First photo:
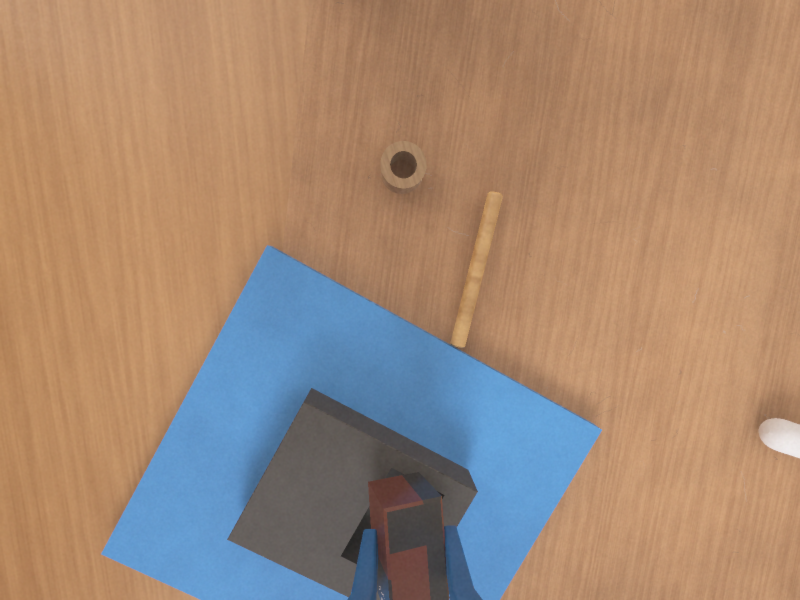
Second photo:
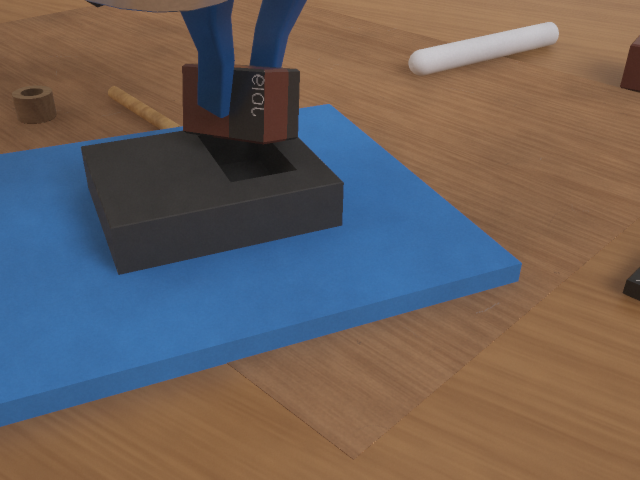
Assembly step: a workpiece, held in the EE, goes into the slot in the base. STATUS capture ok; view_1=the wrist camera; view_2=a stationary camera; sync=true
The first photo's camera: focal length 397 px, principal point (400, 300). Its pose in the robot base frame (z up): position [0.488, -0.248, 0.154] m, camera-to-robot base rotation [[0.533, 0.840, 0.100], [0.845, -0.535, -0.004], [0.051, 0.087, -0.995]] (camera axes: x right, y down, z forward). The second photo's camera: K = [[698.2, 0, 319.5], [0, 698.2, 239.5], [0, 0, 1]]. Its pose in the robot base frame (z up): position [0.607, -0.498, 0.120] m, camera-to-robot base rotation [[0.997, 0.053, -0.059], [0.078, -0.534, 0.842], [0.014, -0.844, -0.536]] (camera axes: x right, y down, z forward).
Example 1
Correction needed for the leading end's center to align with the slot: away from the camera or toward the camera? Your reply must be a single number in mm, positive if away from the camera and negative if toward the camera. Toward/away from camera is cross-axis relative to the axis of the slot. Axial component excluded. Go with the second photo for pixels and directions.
-3

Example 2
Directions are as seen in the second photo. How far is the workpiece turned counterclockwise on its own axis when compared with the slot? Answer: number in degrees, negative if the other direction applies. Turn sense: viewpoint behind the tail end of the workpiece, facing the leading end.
32

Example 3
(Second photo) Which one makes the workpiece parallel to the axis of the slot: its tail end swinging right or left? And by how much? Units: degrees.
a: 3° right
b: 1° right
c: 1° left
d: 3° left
d

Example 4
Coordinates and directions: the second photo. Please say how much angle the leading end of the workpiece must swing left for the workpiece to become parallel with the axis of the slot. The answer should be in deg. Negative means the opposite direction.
-3

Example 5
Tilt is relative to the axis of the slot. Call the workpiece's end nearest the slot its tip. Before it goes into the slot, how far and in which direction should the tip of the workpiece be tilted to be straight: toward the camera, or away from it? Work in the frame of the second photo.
16° away from the camera

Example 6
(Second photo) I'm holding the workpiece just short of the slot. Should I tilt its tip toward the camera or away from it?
Away from the camera.

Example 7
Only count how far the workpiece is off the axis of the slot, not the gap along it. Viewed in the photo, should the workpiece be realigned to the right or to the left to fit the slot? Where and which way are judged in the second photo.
Right

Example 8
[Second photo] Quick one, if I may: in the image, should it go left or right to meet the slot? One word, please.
right

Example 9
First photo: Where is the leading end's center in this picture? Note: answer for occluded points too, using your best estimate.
(396, 525)

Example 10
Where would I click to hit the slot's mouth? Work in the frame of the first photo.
(392, 525)

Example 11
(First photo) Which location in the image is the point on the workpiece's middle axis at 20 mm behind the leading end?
(415, 558)

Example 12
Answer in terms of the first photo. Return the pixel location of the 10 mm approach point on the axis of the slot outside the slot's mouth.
(393, 545)

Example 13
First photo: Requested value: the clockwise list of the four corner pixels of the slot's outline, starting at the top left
(391, 467), (444, 495), (393, 582), (340, 556)

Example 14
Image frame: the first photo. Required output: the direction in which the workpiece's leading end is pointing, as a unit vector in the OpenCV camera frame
[-0.29, 0.06, 0.96]

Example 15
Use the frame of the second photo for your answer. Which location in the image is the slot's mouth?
(245, 152)

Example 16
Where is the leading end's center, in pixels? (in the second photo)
(240, 136)

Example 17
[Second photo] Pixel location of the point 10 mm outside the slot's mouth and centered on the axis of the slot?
(243, 123)

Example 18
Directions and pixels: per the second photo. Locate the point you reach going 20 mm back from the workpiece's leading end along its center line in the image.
(240, 73)

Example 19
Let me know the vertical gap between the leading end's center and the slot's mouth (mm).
4 mm

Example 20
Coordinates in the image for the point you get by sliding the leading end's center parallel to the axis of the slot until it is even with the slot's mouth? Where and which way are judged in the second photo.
(240, 148)

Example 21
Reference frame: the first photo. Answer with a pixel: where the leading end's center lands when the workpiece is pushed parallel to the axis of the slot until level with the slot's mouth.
(396, 517)

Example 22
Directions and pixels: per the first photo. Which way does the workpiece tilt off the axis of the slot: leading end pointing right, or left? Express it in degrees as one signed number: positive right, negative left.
-14

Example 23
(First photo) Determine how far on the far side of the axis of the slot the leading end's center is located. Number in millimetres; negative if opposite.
-3

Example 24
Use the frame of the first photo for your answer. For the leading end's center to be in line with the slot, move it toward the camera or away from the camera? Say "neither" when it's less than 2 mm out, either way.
away
